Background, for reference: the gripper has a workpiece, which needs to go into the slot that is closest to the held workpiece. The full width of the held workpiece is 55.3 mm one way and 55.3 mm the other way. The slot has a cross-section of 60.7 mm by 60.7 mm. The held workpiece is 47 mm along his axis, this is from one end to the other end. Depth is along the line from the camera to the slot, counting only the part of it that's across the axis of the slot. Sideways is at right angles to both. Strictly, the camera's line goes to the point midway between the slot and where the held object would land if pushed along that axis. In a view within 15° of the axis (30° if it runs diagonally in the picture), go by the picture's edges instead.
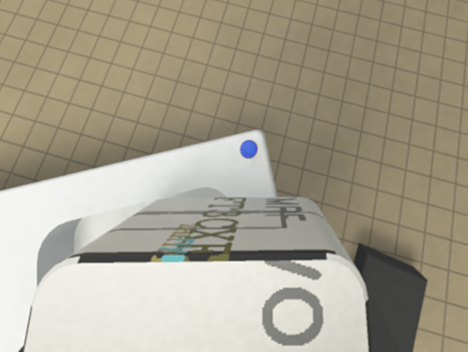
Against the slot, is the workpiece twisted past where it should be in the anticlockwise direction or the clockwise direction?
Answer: clockwise

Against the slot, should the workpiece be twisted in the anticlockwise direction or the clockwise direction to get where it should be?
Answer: anticlockwise

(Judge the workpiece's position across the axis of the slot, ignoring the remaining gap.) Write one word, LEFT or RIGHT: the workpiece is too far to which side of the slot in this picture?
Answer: RIGHT

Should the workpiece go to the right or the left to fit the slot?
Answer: It should go to the left.

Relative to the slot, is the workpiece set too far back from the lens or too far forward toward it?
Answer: Too far forward toward the lens, 15 mm.

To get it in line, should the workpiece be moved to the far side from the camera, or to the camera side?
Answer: To the far side from the camera, 15 mm.

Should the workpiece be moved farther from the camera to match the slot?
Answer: Yes
